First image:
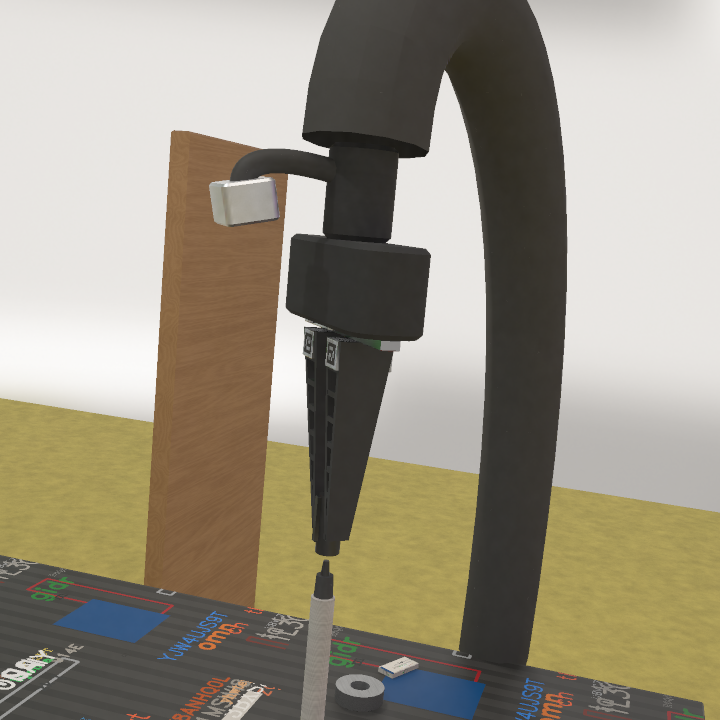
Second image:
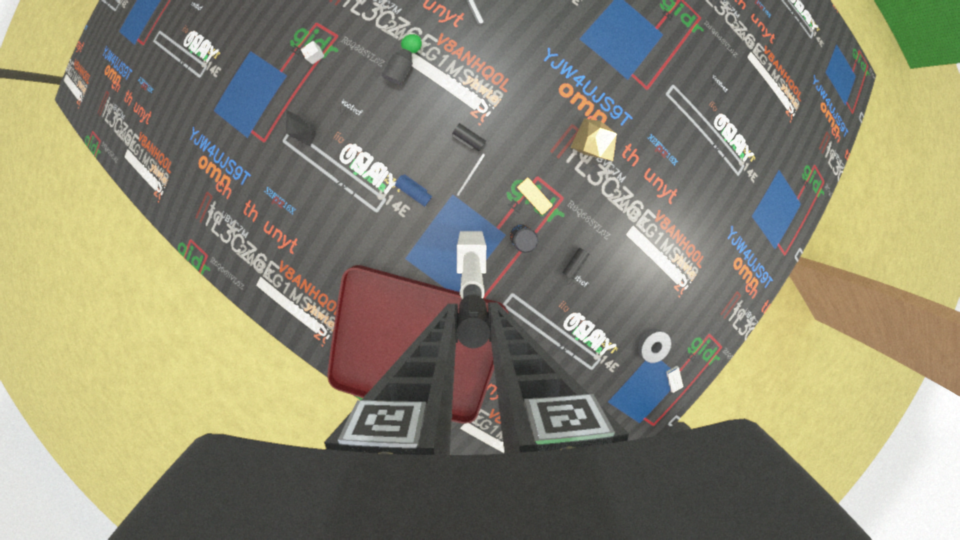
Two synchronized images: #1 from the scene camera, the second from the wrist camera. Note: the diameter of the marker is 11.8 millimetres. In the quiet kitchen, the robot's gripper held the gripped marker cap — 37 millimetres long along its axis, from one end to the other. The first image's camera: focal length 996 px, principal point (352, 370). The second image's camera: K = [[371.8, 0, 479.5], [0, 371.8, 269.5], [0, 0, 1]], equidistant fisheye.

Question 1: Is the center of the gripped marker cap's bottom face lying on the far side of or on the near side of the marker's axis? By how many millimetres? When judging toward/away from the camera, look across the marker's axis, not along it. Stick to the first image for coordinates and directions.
0.0 mm
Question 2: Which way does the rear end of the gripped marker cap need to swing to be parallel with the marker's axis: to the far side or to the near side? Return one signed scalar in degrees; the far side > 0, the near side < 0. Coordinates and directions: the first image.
0
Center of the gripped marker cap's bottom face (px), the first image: (327, 552)
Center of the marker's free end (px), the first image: (326, 560)
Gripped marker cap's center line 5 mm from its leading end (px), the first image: (327, 544)
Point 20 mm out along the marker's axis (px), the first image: (329, 529)
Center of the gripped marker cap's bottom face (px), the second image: (472, 307)
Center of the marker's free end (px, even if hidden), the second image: (472, 304)
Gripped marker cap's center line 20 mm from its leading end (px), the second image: (473, 320)
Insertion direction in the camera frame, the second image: [-0.03, -0.22, 0.97]
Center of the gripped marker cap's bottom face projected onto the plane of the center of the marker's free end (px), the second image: (472, 304)
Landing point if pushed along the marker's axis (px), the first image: (326, 560)
